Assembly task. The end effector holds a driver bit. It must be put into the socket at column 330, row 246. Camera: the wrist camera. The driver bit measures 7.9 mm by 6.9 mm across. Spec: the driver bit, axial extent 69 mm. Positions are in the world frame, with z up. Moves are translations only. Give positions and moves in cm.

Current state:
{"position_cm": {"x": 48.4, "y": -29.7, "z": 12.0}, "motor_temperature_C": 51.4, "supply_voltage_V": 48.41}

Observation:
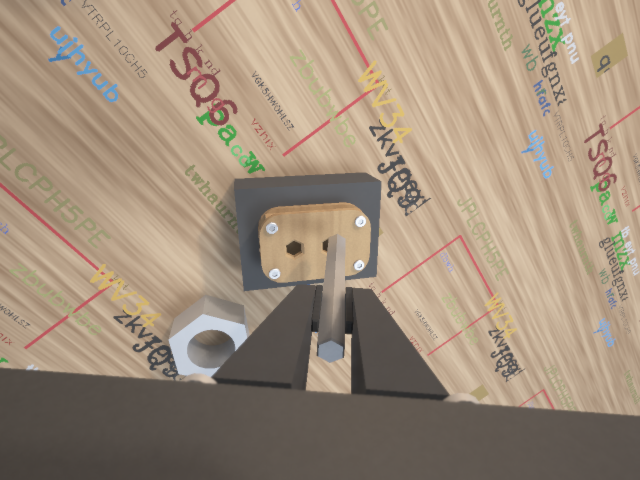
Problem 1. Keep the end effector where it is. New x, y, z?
{"x": 48.4, "y": -29.7, "z": 12.0}
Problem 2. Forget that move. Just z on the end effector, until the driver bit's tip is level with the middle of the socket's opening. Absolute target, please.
{"x": 48.4, "y": -29.7, "z": 10.7}
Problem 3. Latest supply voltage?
48.41 V
